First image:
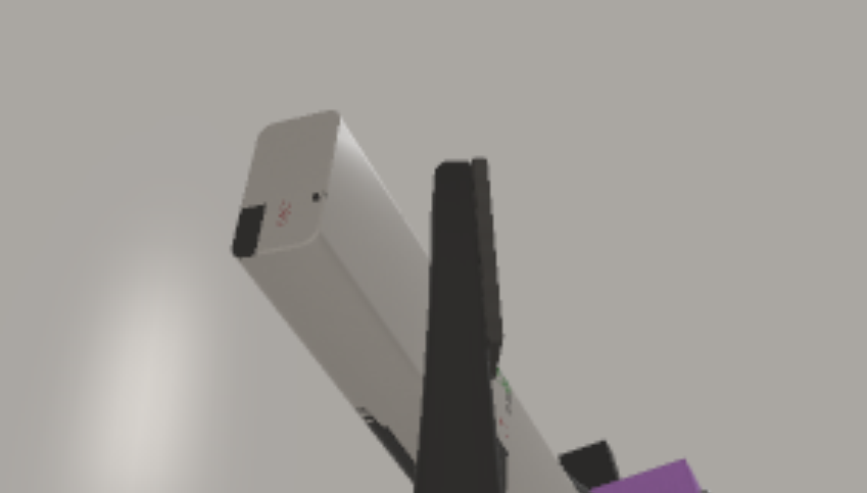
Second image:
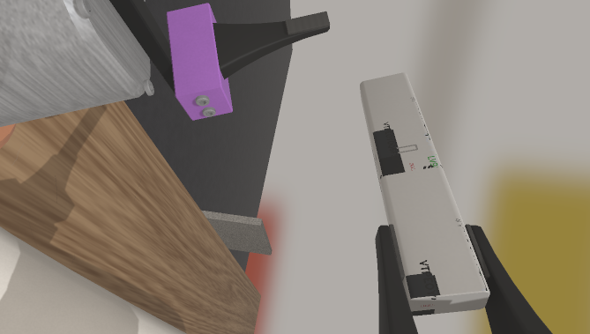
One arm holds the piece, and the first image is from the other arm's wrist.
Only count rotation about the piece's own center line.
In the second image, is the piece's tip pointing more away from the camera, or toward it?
away
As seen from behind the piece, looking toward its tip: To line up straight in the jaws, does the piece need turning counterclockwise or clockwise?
clockwise
